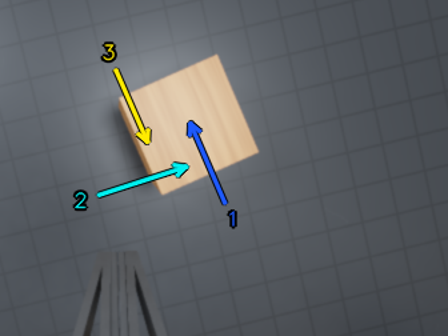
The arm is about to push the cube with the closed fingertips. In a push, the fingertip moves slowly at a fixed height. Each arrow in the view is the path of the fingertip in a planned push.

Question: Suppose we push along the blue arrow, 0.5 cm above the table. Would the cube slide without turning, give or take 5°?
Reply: No.

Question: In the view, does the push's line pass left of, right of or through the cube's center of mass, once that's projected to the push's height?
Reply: Right of it

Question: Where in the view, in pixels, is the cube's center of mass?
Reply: [180, 126]

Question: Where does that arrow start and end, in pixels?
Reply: From [224, 202] to [190, 123]
